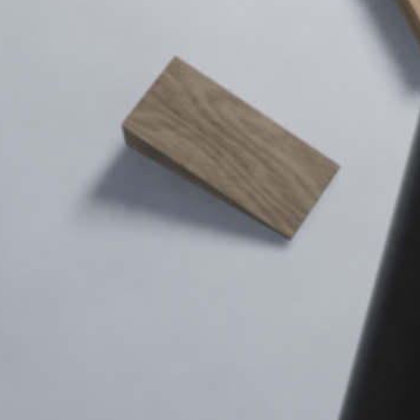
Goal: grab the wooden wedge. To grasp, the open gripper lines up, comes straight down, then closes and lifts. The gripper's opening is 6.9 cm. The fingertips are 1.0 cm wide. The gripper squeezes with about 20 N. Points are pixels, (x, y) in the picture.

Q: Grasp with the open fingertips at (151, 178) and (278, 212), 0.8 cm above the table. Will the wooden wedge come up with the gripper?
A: No.
